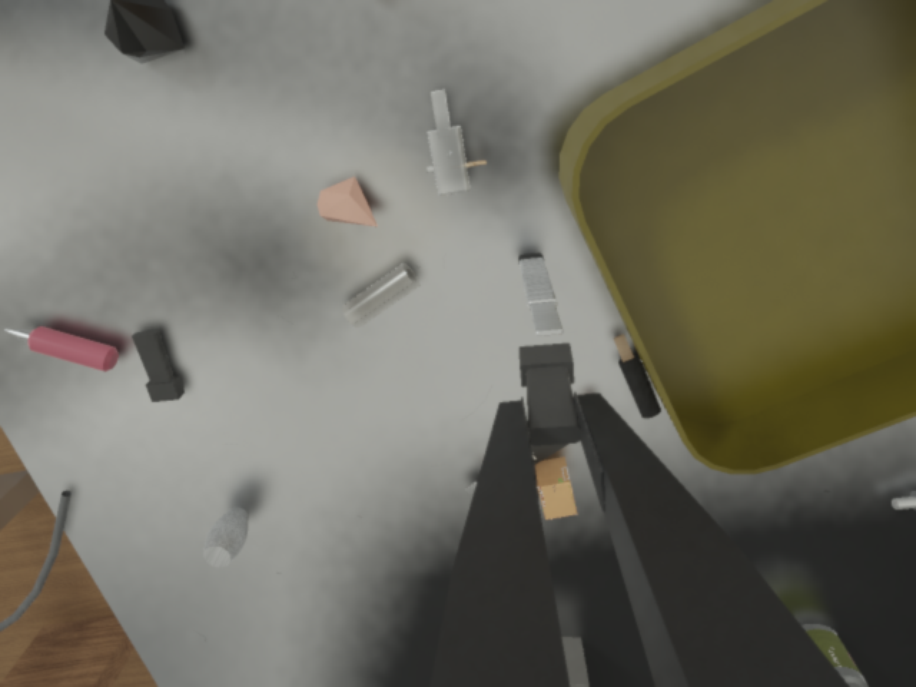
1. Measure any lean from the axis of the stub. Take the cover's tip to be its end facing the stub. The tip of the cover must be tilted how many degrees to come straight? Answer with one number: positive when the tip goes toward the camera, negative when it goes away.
-6°
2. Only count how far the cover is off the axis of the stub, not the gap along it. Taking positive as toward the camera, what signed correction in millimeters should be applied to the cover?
-6.2 mm
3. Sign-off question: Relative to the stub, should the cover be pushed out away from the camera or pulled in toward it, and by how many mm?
Out away from the camera, 6.2 mm
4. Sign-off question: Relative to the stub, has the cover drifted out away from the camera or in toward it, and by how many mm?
In toward the camera, 6.2 mm
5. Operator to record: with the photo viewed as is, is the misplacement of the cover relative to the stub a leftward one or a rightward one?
Leftward
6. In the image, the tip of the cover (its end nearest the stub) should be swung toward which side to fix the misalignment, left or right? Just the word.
left
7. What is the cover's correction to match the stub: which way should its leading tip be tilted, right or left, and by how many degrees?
Left, 3 degrees
